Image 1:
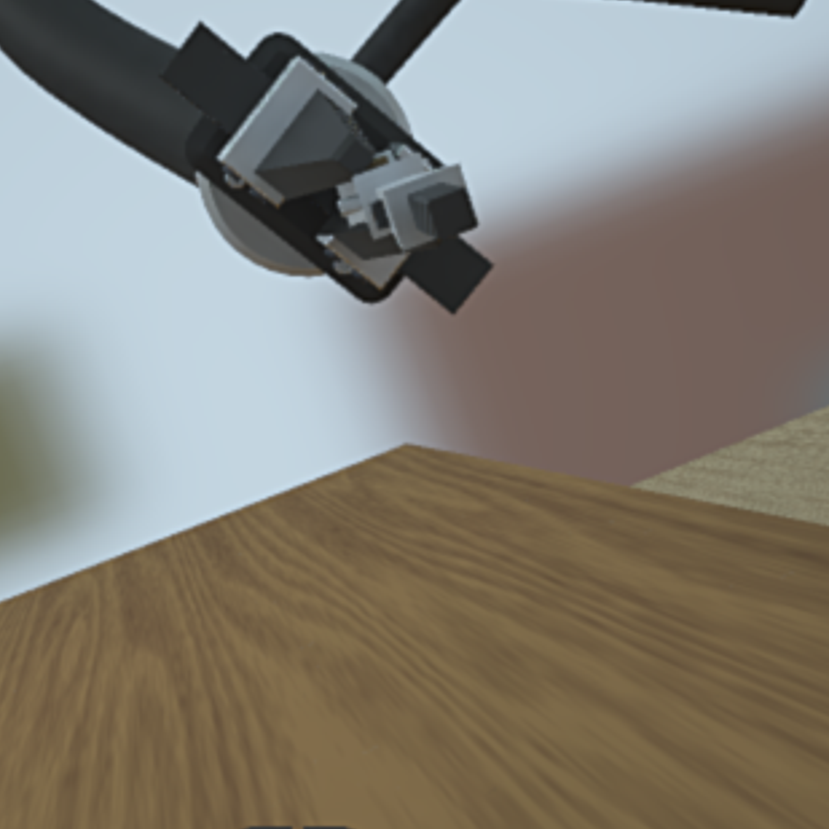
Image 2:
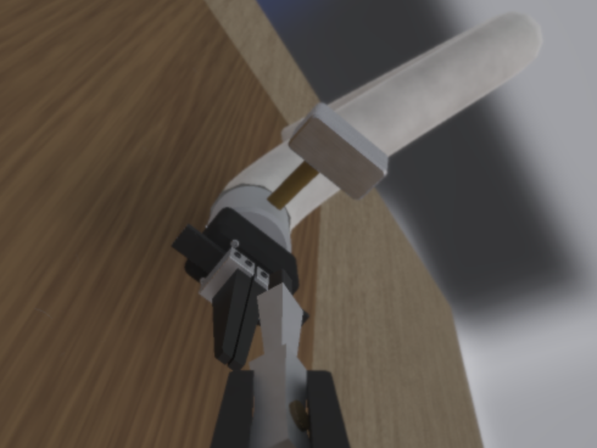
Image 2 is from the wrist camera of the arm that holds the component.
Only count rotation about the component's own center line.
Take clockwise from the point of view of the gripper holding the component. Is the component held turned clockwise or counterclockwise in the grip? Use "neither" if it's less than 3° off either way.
Counterclockwise
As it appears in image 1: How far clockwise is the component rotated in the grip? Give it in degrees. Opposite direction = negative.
32
